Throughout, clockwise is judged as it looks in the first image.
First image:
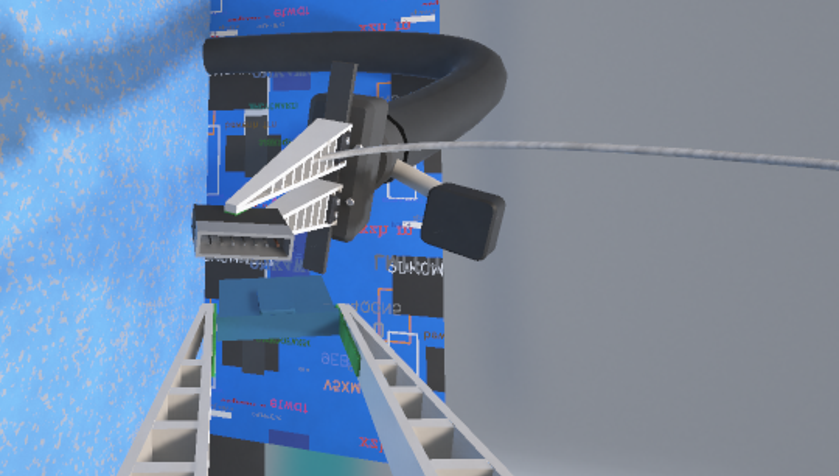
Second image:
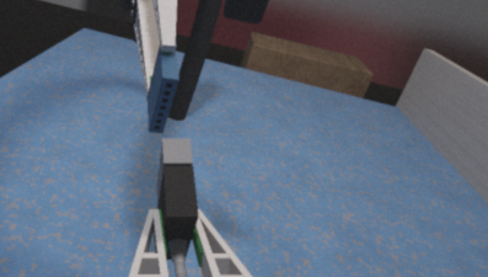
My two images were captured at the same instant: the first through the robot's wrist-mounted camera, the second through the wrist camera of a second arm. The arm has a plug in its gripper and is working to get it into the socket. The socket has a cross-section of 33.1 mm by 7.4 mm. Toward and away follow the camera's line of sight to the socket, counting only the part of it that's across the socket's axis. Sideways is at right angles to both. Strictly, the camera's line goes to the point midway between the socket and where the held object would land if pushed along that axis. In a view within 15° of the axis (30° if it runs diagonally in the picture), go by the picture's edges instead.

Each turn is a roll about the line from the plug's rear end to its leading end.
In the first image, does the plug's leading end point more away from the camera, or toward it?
away
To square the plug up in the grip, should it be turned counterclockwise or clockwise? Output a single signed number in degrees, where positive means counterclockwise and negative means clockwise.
-3
